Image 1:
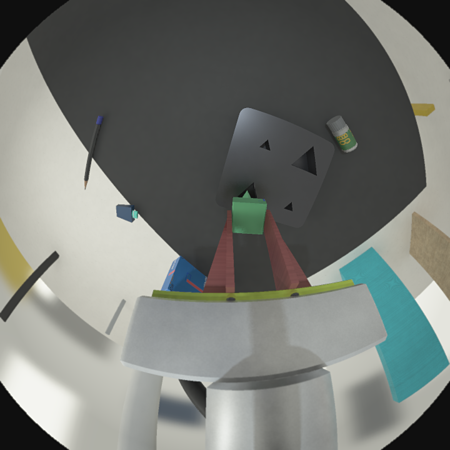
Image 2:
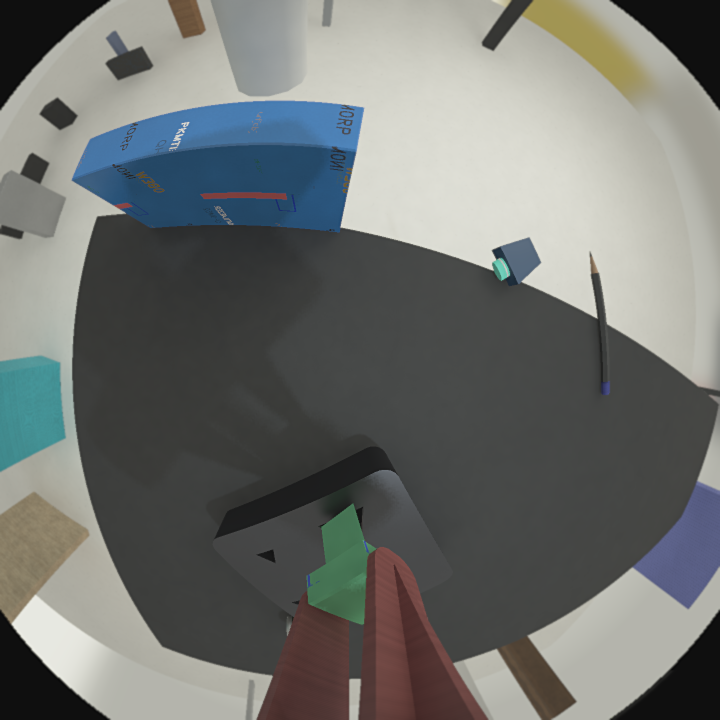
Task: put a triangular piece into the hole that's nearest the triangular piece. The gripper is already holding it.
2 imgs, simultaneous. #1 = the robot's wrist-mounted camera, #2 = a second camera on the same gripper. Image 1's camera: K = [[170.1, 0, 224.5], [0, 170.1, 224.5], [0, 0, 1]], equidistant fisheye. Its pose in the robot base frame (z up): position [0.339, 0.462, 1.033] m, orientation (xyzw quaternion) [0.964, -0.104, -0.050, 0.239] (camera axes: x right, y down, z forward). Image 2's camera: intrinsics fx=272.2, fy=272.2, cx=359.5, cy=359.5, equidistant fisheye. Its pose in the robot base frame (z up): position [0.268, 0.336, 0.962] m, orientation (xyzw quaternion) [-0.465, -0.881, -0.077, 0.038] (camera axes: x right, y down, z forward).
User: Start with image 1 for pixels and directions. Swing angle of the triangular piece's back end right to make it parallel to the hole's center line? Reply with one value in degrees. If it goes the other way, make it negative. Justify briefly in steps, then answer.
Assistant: Leading end at (246, 200)
50 mm back along its center line: (248, 218)
If it were straight, that would be at (250, 220)
The difference has a component of 1.3 px left
At about 1.16 px/mm, that's 1.3 / 1.16 = 1.1 mm
Its back end leans asin(1.1 / 50) = 1° that way, so its leading end points right
Answer: +1
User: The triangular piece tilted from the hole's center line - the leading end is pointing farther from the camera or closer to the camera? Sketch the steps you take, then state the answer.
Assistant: Leading end at (246, 200)
50 mm back along its center line: (248, 218)
If it were straight, that would be at (250, 220)
The difference has a component of 2.3 px closer to the camera
At about 1.04 px/mm, that's 2.3 / 1.04 = 2.2 mm
Its back end leans asin(2.2 / 50) = 3° that way, so its leading end points farther from the camera
Answer: farther
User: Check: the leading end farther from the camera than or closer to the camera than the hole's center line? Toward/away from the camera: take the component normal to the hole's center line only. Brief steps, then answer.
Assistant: Image 1: leading end at (246, 200), hole at (249, 194)
Image 2: leading end at (345, 520), hole at (347, 526)
Let g be the gap along the axis, d the offset away from image 1's camera, and s the offset to the right in image 1
s ≈ -5.1 mm
In image 1 it looks 5.7 mm out along the axis: 0.32 g + 0.95 d + 0.04 s = 5.7
In image 2 it looks -3.1 mm out along the axis: 0.66 g - 0.46 d + 0.6 s = -3.1
Solving: g = 3.5 mm, d = 5.0 mm
Answer: farther
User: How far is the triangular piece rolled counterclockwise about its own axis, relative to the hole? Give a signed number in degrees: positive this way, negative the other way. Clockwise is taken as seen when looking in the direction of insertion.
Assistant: +14
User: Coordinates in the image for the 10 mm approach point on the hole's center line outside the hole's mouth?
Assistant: (250, 197)
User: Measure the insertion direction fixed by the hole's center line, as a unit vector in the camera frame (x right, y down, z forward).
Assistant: [0.05, -0.47, 0.88]
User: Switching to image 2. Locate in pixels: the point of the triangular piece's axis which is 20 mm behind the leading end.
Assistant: (351, 547)
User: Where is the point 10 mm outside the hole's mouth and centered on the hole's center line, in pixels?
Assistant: (349, 538)
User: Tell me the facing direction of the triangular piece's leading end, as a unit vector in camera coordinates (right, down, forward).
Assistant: [-0.19, -0.10, 0.98]
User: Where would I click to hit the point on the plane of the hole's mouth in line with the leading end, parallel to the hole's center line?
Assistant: (344, 516)
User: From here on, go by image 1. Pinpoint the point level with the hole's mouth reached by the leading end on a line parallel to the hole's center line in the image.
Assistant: (246, 199)
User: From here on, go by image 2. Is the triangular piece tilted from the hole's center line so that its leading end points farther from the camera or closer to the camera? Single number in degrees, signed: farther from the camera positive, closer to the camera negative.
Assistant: -1
